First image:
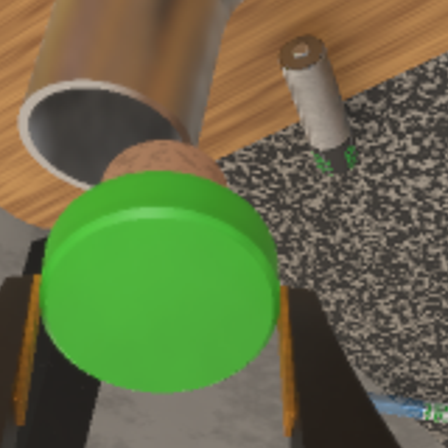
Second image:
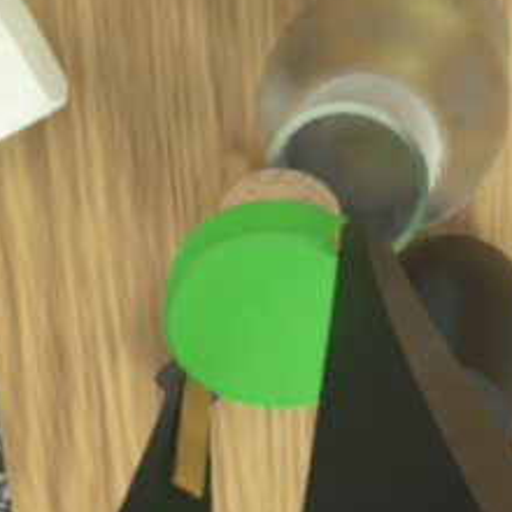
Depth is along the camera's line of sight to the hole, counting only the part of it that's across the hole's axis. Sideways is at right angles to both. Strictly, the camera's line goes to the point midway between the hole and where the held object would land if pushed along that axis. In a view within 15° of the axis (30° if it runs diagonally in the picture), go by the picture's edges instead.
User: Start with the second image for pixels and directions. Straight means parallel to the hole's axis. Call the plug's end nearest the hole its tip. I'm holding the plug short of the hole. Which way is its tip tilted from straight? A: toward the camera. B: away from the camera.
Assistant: A
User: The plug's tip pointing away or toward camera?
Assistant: toward
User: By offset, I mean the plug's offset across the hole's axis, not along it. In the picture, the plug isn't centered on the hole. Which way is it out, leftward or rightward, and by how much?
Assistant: Leftward, 6.8 mm
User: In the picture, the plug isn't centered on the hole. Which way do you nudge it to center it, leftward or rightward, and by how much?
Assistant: Rightward, 6.8 mm
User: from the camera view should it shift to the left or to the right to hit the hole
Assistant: to the right
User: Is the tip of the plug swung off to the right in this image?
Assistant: No.
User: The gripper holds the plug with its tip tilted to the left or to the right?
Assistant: The tip is tilted to the left.
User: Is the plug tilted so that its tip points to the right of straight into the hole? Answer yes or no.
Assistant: no
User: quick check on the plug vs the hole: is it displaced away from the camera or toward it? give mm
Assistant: away from the camera, 8.7 mm
